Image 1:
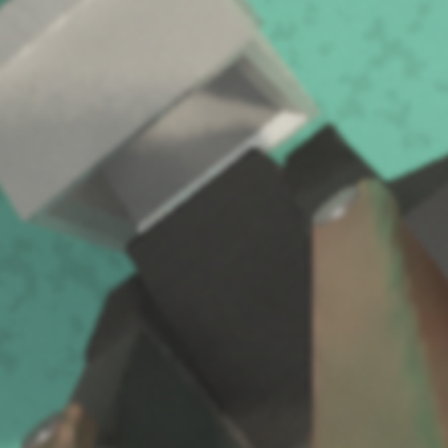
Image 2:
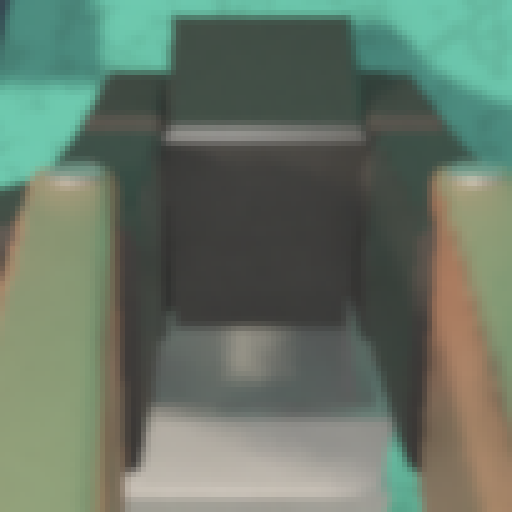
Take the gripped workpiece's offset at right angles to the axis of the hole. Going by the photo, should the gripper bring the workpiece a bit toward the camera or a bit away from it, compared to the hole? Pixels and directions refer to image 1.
A bit toward the camera, 1 mm.
